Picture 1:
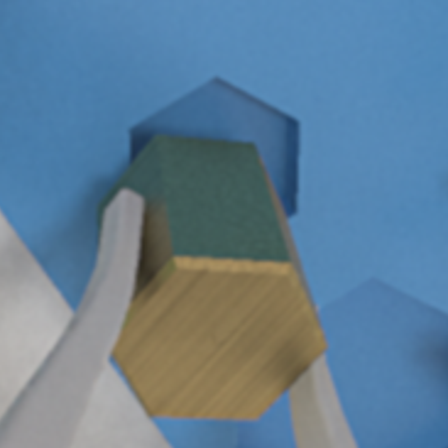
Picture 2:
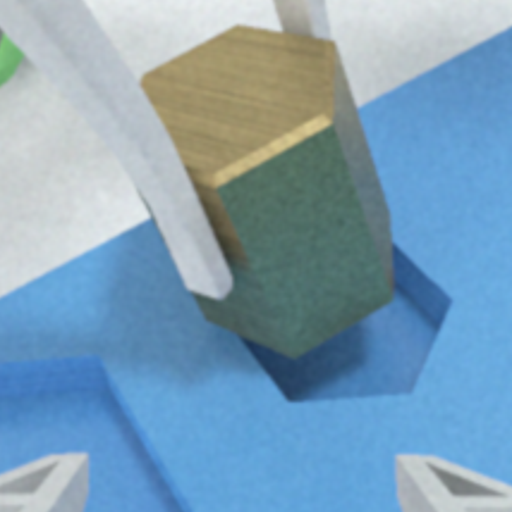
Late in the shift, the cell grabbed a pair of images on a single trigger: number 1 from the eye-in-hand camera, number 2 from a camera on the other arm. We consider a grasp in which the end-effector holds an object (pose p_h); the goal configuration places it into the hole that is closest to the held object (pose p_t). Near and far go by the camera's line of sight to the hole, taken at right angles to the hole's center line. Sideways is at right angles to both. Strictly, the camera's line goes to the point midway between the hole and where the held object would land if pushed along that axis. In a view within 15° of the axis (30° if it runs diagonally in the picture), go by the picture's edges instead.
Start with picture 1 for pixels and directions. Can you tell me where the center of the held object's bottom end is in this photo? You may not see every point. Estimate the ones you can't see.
(192, 208)
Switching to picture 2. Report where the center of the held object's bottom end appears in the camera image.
(301, 271)
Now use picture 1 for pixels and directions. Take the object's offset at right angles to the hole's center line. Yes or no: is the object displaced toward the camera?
No
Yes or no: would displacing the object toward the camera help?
Yes
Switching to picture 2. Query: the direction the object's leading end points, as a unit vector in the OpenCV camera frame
[0.33, 0.75, 0.57]
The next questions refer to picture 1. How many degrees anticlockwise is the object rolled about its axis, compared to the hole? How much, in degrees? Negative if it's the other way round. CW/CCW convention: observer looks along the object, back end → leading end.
+23
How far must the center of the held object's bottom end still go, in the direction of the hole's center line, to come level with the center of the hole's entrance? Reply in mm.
4.6 mm
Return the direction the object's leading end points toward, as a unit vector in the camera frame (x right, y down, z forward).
[-0.14, -0.49, 0.86]
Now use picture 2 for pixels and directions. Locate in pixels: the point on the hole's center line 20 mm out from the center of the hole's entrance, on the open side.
(331, 234)
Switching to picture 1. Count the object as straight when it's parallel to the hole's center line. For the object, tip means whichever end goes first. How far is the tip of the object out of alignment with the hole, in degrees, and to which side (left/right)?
7 degrees, right
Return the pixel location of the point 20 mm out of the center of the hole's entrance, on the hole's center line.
(235, 209)
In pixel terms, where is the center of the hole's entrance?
(215, 172)
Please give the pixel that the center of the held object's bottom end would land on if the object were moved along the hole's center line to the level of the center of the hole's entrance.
(189, 200)
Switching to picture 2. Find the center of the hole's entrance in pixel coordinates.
(338, 310)
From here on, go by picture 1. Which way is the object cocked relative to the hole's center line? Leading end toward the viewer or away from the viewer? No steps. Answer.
Toward
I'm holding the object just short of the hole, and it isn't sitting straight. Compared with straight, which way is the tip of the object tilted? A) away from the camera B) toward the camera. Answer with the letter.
B
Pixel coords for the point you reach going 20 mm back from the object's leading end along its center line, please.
(204, 268)
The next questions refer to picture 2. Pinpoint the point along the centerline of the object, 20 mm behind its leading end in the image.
(268, 192)
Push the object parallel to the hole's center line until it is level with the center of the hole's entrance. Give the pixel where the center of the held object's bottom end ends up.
(303, 288)
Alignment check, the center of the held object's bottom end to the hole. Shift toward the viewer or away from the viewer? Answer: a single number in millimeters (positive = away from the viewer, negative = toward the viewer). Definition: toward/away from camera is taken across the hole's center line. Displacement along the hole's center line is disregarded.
-5.1
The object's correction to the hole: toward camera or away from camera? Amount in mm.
Toward camera, 5.1 mm.
